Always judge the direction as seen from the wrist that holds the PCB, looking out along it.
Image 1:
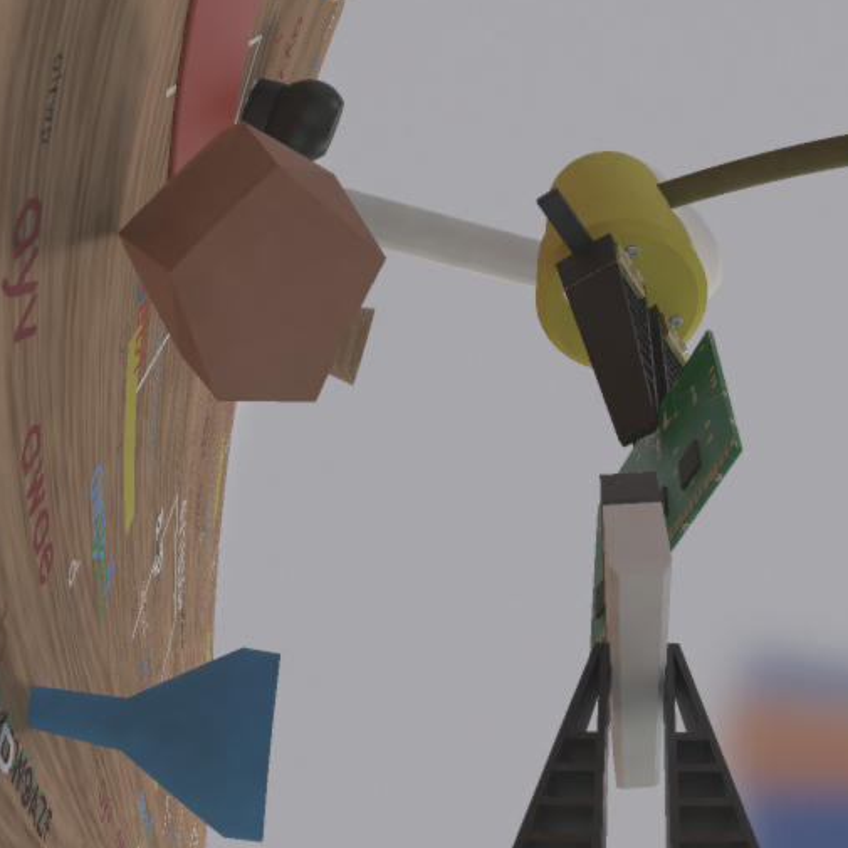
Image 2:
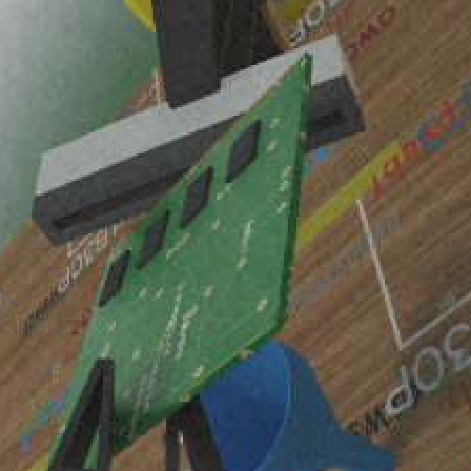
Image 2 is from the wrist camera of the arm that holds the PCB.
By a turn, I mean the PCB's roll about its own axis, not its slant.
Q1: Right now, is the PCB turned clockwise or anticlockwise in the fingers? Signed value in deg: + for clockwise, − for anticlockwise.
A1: 32
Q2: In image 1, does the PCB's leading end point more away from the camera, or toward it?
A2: toward
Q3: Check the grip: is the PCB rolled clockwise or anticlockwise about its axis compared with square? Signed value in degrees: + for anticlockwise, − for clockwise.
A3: -32
